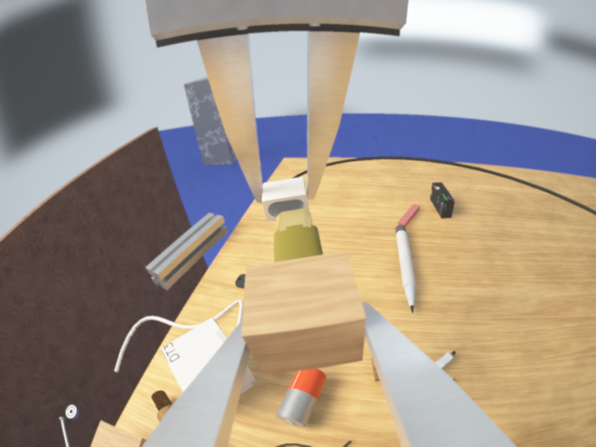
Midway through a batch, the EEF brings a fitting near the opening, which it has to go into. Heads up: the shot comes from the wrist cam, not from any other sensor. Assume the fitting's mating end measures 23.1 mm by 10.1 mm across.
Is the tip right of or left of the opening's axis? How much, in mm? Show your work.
Tip at (293, 215), opening at (286, 208)
Gap along the axis ≈ 8.6 mm
Pushed straight in, it lands at (293, 208)
Its miss has a component of 6.9 px right
Scale that way ≈ 1.43 px/mm
Offset = 6.9 / 1.43 = 4.8 mm
Answer: Right, 4.8 mm

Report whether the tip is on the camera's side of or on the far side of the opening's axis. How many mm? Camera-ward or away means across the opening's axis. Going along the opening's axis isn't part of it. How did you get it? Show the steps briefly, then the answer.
Tip at (293, 215), opening at (286, 208)
Gap along the axis ≈ 8.6 mm
Pushed straight in, it lands at (293, 208)
Its miss has a component of 0.8 px away from the camera
Scale that way ≈ 1.17 px/mm
Offset = 0.8 / 1.17 = 0.7 mm
Answer: Far side, 0.7 mm

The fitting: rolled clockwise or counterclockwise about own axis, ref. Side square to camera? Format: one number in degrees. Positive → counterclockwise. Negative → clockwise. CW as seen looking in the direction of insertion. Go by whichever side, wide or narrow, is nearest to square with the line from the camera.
4

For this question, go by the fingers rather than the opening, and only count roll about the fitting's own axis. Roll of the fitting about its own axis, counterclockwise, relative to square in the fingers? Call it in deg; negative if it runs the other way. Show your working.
Across its tip, its midline runs from (278, 218) to (309, 213)
Square in the fingers, that would run from (278, 218) to (309, 213)
So it's rolled about 0°
Answer: 0

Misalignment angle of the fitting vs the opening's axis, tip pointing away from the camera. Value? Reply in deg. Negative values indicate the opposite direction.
1

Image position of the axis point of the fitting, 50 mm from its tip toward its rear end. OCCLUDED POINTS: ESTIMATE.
(299, 269)

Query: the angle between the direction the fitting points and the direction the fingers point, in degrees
26 degrees

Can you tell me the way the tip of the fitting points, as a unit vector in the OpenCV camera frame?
[-0.07, -0.60, 0.80]

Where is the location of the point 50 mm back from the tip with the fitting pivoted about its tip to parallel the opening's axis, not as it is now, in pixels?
(298, 270)

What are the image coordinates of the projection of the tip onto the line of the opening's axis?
(286, 215)
